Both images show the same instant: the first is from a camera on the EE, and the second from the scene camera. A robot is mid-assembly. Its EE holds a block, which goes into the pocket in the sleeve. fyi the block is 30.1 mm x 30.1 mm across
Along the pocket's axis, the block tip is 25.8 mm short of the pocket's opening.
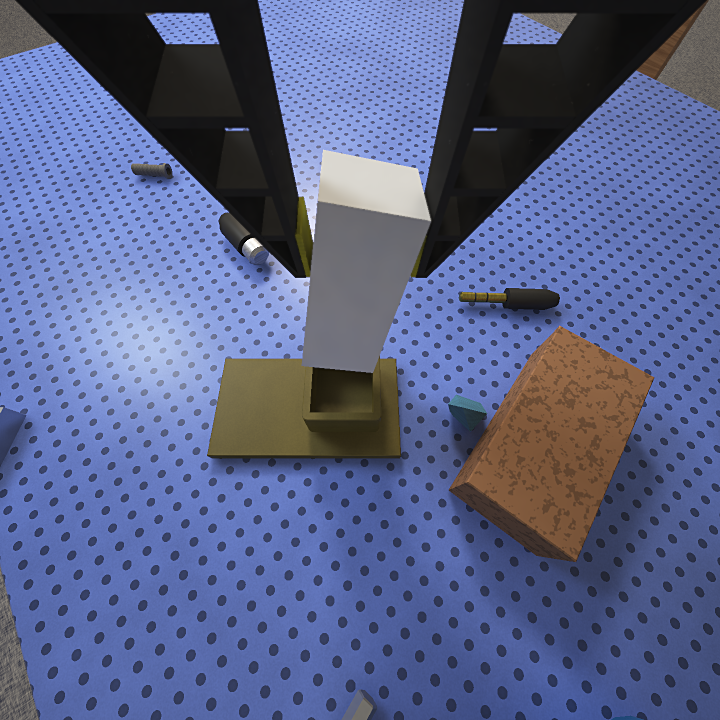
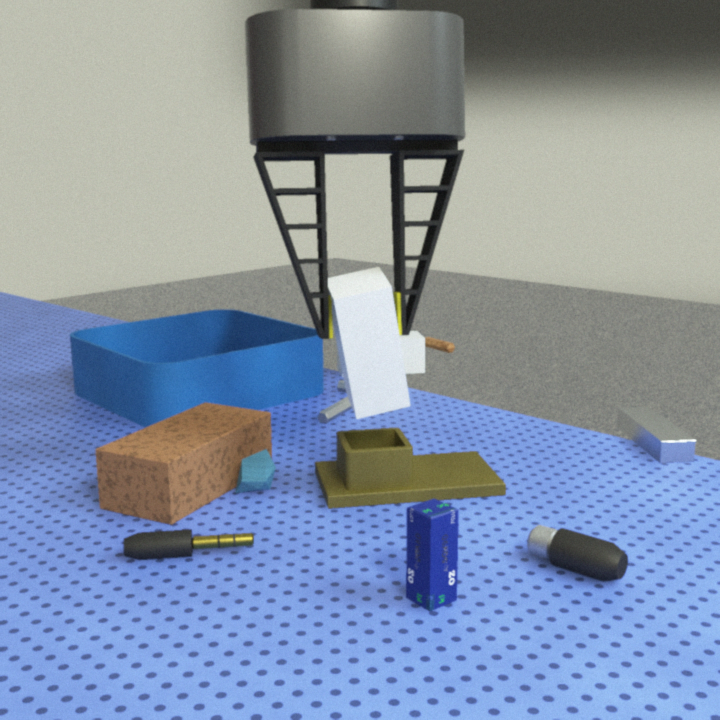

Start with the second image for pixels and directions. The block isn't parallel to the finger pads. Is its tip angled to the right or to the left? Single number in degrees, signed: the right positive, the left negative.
11

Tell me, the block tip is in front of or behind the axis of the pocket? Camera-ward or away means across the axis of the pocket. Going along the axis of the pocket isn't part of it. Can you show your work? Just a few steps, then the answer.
The second image: tip at (377, 399), pocket at (373, 439)
The first image: tip at (338, 342), pocket at (342, 382)
Let g be the gap along the axis, d the offset away from the second image's camera, and s the offset to the right in the second image
s ≈ 2.4 mm
In the second image it looks 21.6 mm out along the axis: 0.95 g + 0.32 d = 21.6
In the first image it looks 18.2 mm out along the axis: 0.38 g - 0.87 d + 0.3 s = 18.2
Solving: g = 25.7 mm, d = -8.9 mm
So: in front

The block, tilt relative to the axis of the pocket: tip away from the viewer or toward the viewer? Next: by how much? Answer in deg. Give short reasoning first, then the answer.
If it were straight, the block would be seen about 74° from end-on
It's seen about 61° from end-on
Its rear end leans 74 - 61 = 13° toward the viewer, so its tip points away from the viewer
So: 13 degrees away
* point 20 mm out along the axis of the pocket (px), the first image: (340, 366)
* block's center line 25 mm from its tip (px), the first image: (347, 301)
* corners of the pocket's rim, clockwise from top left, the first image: (313, 355), (372, 355), (373, 412), (309, 412)
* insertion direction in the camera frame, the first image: [0.00, 0.43, 0.90]
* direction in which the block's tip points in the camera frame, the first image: [-0.19, 0.59, 0.78]
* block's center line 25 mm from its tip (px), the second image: (370, 360)
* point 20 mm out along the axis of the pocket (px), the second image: (373, 405)
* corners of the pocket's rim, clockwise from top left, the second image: (342, 432), (394, 429), (406, 446), (351, 449)
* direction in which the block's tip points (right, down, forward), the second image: [0.16, 0.88, 0.45]
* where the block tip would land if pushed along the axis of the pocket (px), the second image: (377, 444)
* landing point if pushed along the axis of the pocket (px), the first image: (341, 366)

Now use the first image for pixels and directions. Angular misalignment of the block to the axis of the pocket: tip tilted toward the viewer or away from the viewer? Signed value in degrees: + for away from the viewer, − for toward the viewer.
-10

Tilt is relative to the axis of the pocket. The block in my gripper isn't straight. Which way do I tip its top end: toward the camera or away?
Toward the camera.
